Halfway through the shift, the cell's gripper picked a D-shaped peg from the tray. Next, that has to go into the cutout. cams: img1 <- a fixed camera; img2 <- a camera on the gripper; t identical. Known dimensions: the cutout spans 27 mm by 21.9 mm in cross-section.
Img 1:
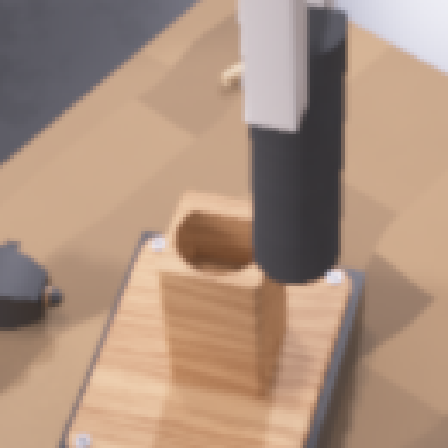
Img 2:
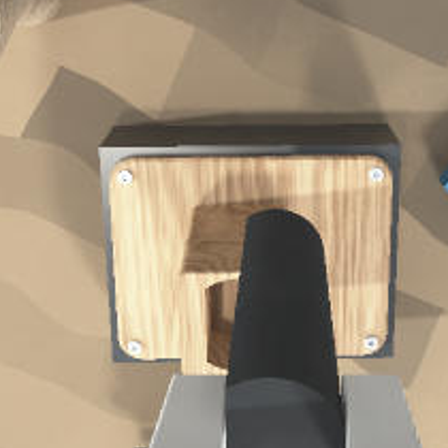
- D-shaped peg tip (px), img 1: (296, 252)
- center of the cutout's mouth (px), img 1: (221, 238)
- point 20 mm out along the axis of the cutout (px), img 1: (217, 190)
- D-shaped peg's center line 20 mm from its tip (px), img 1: (296, 201)
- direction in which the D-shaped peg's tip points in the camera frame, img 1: [0.03, 0.57, 0.82]
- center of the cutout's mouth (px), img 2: (237, 325)
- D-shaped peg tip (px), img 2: (275, 255)
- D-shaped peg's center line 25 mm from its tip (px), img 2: (274, 299)
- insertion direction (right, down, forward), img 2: [-0.04, -0.28, 0.96]
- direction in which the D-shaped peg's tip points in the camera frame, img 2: [0.00, -0.28, 0.96]
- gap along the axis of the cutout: 11.9 mm
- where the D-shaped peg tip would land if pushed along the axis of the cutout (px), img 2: (274, 237)
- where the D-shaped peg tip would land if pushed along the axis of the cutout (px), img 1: (297, 280)

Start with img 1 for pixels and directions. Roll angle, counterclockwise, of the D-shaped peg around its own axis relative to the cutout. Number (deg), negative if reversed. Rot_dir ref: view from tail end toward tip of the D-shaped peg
0.0

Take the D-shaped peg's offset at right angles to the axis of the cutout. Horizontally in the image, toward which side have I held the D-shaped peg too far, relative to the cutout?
The right.

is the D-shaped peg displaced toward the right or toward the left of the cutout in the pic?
toward the right

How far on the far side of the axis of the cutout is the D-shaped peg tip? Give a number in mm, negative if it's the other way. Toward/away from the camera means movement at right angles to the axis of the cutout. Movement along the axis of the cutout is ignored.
-16.4

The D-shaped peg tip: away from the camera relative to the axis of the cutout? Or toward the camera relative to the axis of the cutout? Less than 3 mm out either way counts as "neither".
toward

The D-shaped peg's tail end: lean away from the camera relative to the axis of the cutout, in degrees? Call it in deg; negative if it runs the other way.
2.2

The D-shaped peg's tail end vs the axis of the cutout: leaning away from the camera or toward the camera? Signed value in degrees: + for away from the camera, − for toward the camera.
2.2
